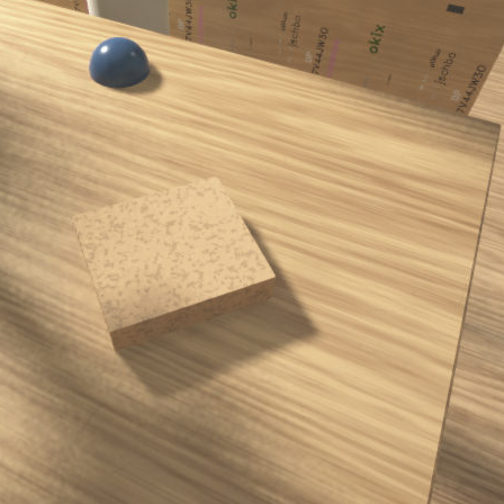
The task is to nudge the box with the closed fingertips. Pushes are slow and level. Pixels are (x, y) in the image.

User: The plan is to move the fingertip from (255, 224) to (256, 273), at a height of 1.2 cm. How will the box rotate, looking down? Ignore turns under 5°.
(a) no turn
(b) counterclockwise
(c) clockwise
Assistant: c
